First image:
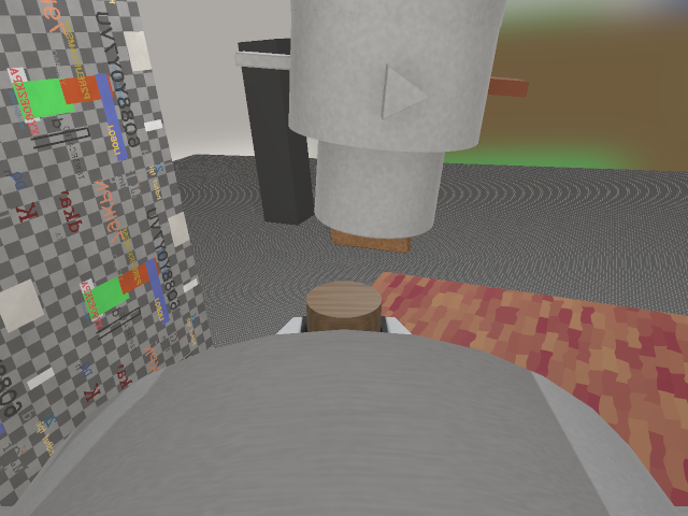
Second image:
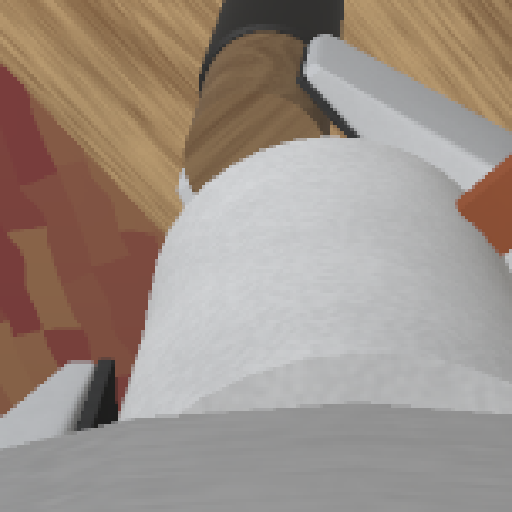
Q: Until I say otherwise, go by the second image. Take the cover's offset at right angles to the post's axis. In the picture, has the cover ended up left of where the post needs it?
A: No

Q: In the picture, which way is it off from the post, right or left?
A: right

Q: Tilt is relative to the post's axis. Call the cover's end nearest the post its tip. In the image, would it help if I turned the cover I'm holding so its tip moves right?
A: Yes

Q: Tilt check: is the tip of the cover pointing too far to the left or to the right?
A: left

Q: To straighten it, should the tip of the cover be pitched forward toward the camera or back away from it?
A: The tip should be pitched forward toward the camera.
